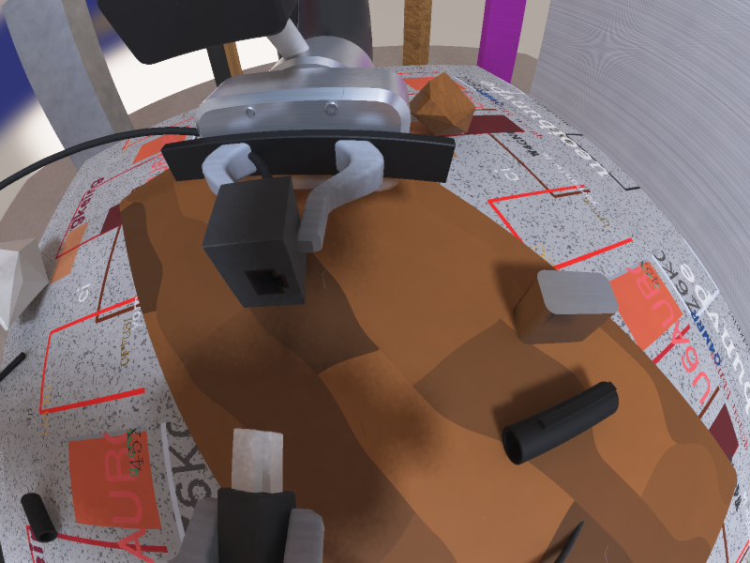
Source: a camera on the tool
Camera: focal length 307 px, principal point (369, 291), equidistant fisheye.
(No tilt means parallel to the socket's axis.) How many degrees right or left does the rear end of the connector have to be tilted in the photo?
3° right.

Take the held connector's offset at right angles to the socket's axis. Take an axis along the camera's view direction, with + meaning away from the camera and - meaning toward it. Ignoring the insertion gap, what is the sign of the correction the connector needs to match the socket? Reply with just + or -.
+

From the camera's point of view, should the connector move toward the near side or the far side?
Toward the far side.

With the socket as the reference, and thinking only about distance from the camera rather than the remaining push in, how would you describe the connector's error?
Closer to the camera than the target
